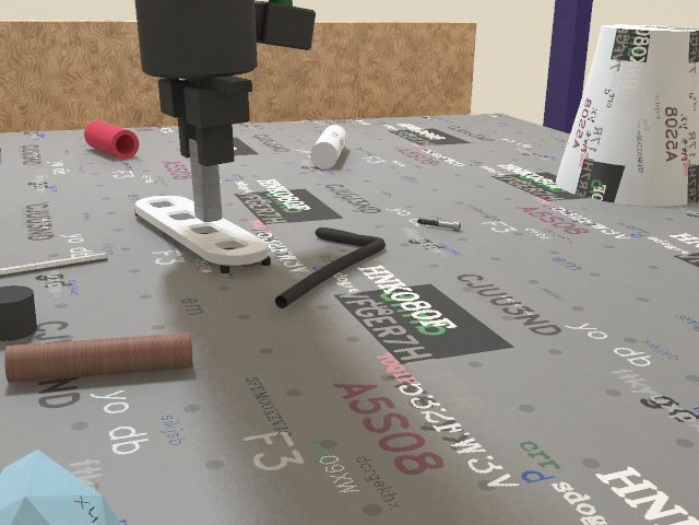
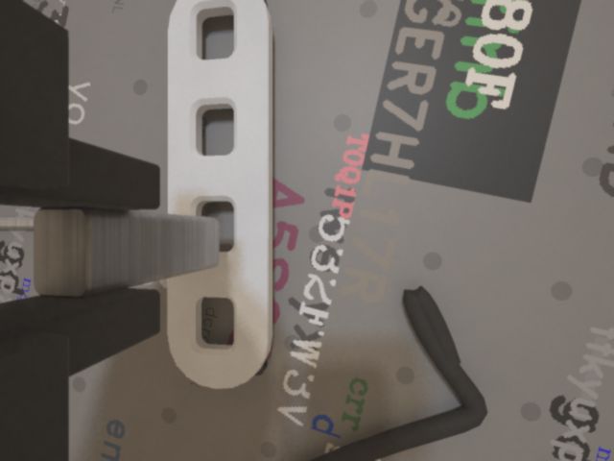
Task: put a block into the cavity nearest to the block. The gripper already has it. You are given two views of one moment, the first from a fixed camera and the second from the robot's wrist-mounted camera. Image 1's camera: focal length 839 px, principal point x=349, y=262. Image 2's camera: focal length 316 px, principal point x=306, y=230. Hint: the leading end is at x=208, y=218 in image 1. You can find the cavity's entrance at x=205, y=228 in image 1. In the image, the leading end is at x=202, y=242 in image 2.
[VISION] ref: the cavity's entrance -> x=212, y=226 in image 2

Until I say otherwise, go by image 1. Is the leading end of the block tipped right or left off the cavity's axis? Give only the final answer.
right
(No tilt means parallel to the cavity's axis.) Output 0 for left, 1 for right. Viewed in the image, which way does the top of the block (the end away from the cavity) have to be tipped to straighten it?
1
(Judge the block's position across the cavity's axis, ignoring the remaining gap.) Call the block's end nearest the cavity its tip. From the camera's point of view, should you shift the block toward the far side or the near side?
The far side
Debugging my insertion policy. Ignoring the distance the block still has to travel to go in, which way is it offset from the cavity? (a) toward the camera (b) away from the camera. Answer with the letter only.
a
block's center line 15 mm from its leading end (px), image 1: x=206, y=193
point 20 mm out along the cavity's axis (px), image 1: x=204, y=196
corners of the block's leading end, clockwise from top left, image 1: x=195, y=216, x=211, y=213, x=222, y=219, x=205, y=223
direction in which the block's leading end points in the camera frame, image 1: [0.02, 0.94, 0.35]
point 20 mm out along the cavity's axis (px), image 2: x=181, y=225
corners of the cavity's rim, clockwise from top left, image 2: x=193, y=200, x=232, y=199, x=232, y=252, x=193, y=252
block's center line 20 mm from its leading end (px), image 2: x=162, y=245
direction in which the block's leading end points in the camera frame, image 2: [0.20, 0.00, 0.98]
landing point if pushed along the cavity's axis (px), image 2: x=213, y=241
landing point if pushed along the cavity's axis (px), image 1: x=209, y=230
